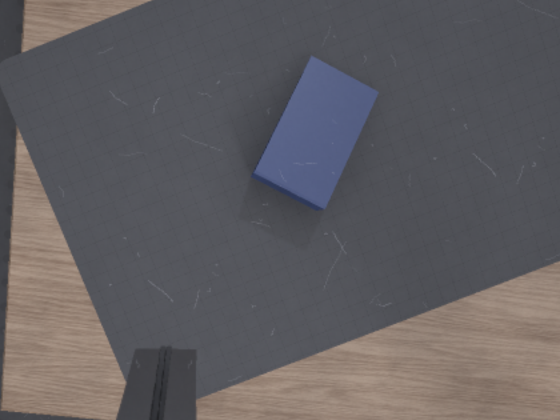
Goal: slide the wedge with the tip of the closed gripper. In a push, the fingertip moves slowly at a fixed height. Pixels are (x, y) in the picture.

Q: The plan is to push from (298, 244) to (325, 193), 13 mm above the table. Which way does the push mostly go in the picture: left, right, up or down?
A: up

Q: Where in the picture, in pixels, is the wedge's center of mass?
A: (308, 148)

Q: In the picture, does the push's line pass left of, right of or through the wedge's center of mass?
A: Right of it

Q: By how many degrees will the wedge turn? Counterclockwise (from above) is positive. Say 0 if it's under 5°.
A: 14
